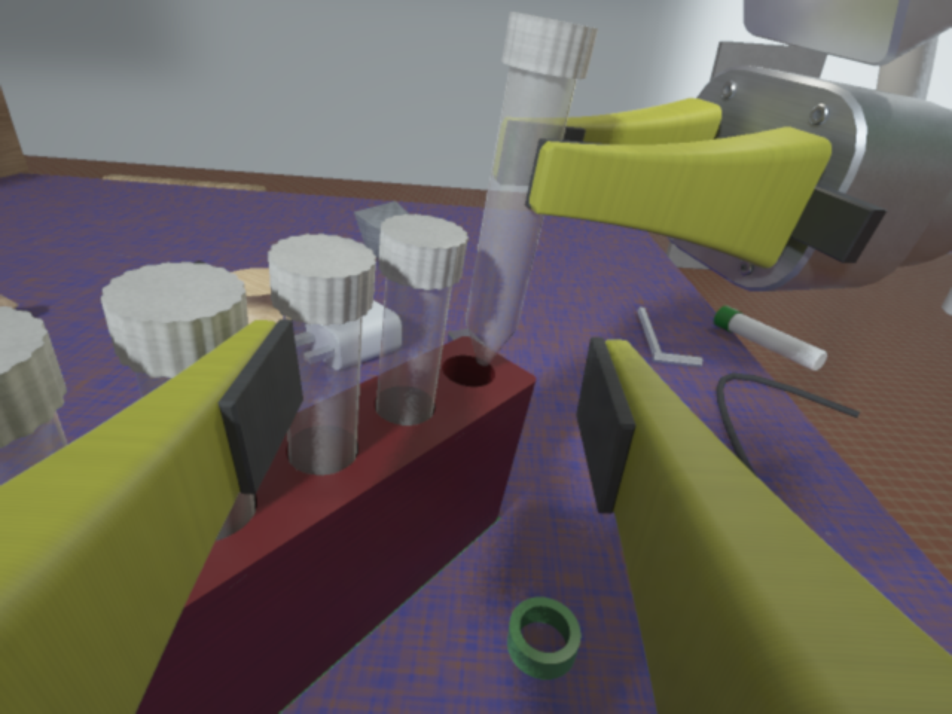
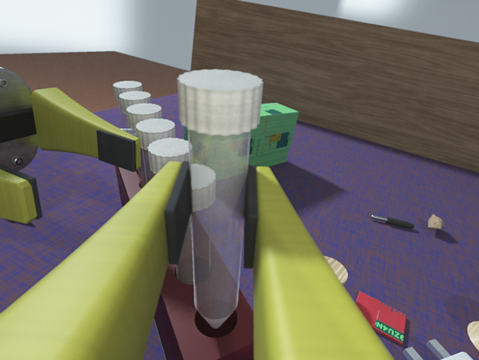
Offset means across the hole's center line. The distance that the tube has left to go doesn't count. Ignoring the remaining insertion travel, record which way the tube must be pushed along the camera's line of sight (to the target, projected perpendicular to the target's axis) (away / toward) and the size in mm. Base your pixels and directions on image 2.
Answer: Away, 4.8 mm
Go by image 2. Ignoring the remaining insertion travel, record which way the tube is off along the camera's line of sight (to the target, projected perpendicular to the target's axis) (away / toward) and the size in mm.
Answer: Toward, 4.8 mm
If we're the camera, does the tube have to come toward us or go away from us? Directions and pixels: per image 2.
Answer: away from us
